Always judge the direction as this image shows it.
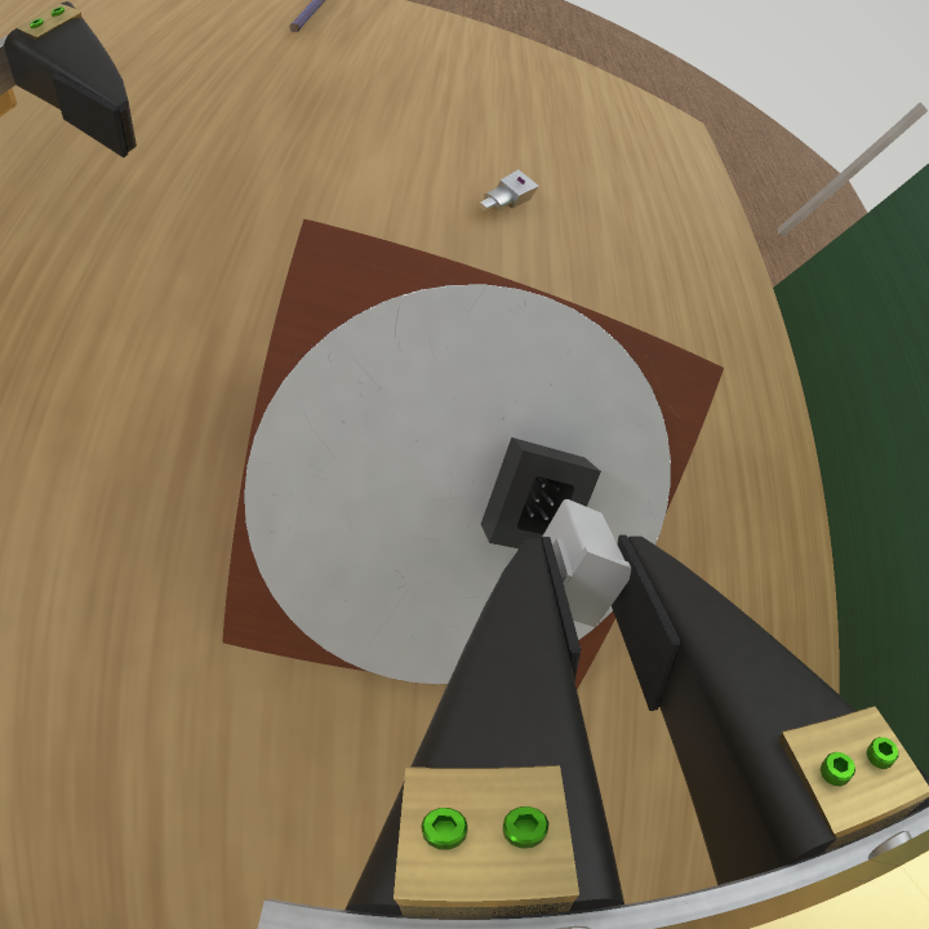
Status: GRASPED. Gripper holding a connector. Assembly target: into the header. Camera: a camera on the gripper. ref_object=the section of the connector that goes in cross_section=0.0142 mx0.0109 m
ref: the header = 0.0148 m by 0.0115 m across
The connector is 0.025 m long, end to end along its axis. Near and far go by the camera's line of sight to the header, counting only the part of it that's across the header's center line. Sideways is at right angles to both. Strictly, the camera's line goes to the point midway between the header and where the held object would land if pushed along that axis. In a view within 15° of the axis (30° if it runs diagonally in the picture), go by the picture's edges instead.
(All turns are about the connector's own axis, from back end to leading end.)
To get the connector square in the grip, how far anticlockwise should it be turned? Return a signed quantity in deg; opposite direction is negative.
23.7
